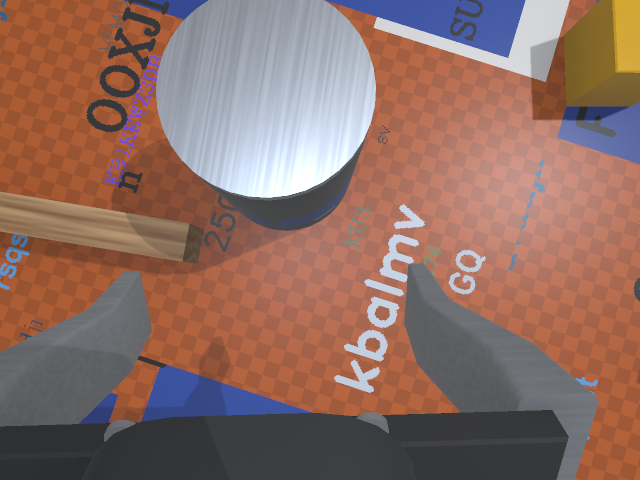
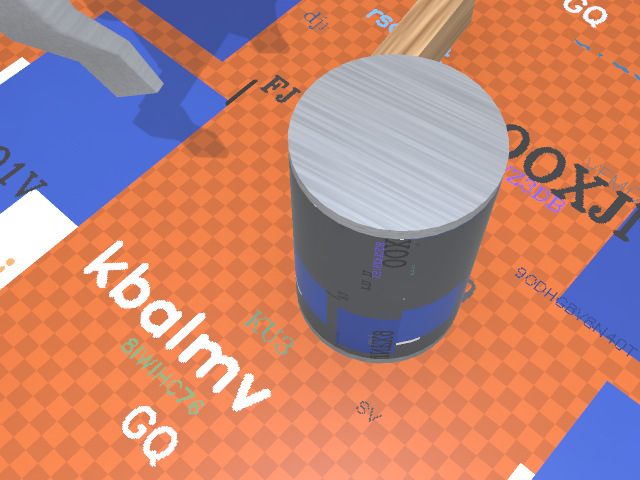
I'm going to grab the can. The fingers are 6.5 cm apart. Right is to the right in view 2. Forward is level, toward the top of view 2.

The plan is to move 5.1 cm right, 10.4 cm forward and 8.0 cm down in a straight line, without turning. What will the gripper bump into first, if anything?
Nothing
